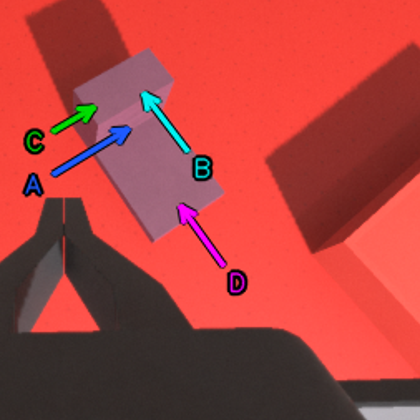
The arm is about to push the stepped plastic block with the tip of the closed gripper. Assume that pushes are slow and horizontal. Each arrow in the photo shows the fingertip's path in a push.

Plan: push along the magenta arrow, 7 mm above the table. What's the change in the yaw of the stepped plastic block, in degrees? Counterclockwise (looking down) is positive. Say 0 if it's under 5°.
0
